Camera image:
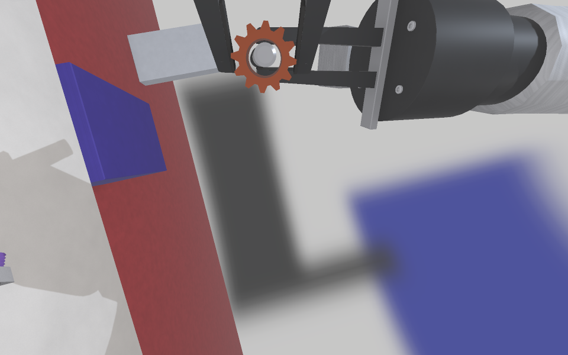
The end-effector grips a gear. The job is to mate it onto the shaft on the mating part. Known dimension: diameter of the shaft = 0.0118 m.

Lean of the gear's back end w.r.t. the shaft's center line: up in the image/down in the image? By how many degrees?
down, 1.6 degrees
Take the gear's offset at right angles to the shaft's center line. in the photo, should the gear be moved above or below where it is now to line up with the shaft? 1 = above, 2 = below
1
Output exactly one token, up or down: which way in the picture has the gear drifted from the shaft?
down
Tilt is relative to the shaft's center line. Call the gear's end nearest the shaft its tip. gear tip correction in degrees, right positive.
-4.8
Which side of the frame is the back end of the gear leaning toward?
Left
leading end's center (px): (264, 58)
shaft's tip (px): (265, 54)
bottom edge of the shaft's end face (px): (265, 63)
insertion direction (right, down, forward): [-0.13, -0.41, 0.90]
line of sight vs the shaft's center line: 4.1 degrees
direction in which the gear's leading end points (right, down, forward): [-0.05, -0.43, 0.90]
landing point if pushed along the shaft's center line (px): (262, 59)
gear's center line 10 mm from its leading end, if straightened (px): (266, 58)
